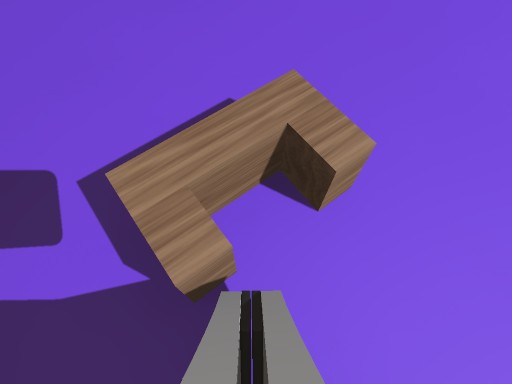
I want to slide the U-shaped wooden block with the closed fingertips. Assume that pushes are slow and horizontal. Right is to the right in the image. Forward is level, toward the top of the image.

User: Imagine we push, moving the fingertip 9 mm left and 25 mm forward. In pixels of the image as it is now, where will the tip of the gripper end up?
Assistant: (222, 229)

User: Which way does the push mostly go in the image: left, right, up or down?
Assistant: up

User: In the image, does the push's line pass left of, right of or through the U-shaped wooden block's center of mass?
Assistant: Left of it

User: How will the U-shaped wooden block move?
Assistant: It slides, and turns clockwise by about 20° (seen from above).
